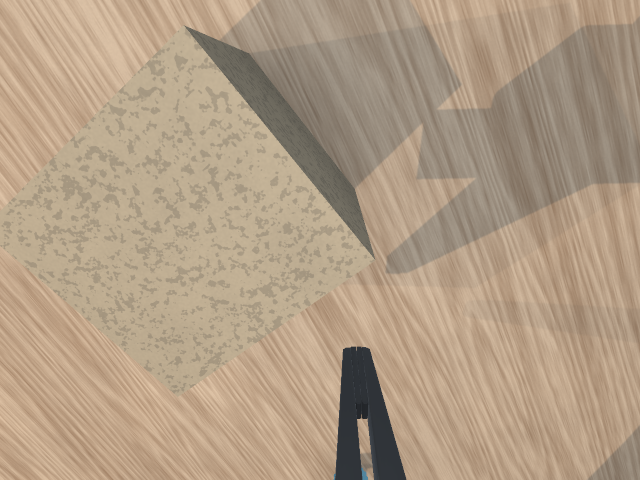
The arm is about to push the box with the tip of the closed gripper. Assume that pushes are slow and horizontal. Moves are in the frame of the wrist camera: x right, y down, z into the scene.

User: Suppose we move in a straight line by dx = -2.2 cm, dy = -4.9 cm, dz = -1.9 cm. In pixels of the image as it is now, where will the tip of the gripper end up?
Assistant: (295, 223)

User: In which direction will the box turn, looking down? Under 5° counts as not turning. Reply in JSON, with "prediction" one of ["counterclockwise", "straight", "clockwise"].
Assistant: {"prediction": "counterclockwise"}

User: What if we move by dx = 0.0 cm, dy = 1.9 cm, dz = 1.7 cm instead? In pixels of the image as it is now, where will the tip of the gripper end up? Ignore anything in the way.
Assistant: (353, 385)

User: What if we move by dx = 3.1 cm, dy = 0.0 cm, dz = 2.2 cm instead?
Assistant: (421, 339)

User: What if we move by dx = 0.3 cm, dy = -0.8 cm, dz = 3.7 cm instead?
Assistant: (355, 314)

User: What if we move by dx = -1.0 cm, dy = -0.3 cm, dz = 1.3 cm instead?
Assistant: (329, 336)

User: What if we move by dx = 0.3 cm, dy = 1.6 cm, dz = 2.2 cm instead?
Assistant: (358, 375)

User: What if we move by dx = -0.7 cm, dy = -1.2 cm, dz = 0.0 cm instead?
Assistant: (338, 321)

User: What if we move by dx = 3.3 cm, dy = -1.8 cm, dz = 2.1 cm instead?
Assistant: (426, 297)

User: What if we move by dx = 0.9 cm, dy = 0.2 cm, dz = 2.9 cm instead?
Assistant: (368, 340)
